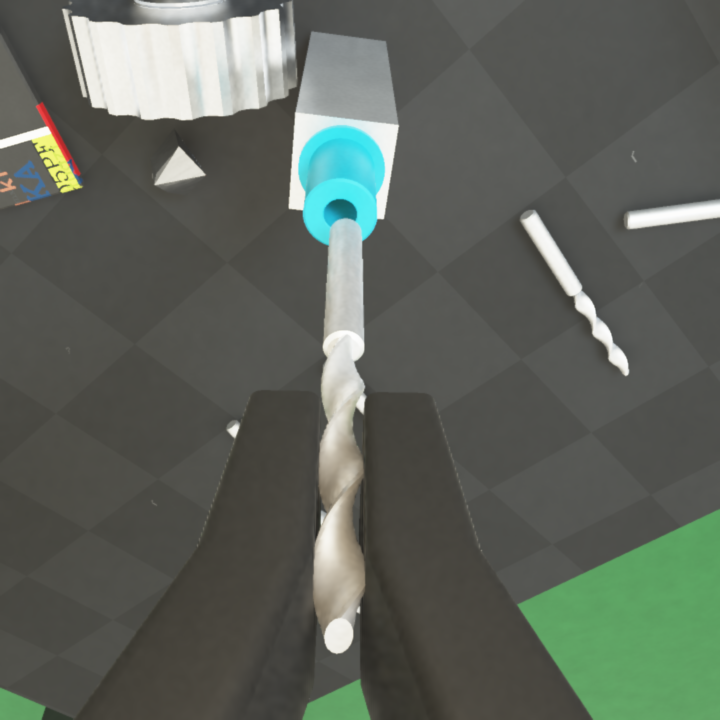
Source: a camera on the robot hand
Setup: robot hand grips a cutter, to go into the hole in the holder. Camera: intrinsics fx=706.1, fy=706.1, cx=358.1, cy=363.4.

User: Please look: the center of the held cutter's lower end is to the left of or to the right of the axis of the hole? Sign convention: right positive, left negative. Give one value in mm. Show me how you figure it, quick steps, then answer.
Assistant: Leading end at (345, 231), hole at (340, 215)
Gap along the axis ≈ 6.0 mm
Pushed straight in, it lands at (345, 215)
Its miss has a component of 5.7 px right
Scale that way ≈ 5.96 px/mm
Offset = 5.7 / 5.96 = 1.0 mm
Answer: 1.0
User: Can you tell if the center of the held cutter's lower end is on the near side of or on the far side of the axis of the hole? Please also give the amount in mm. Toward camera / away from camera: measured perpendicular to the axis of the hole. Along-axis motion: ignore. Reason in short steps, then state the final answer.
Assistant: Leading end at (345, 231), hole at (340, 215)
Gap along the axis ≈ 6.0 mm
Pushed straight in, it lands at (345, 215)
Its miss has a component of 0.1 px to the far side
Scale that way ≈ 5.48 px/mm
Offset = 0.1 / 5.48 = 0.0 mm
Answer: 0.0 mm
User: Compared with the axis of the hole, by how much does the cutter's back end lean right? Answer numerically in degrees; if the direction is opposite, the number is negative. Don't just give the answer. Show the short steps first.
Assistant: Leading end at (345, 231)
50 mm back along its center line: (341, 451)
If it were straight, that would be at (341, 451)
The difference has a component of 0.0 px right
At about 9.51 px/mm, that's 0.0 / 9.51 = 0.0 mm
Its back end leans asin(0.0 / 50) = 0° that way
Answer: 0
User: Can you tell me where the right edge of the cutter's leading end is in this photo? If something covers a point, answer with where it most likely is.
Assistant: (358, 232)
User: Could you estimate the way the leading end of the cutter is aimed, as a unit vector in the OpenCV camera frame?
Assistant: [-0.01, -0.61, 0.79]
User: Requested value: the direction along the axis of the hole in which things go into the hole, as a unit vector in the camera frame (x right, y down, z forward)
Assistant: [-0.01, -0.61, 0.79]
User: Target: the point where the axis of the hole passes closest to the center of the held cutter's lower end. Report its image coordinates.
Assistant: (339, 231)
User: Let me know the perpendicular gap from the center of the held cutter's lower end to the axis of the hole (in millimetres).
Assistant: 1.0
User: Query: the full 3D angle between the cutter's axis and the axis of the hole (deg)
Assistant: 0
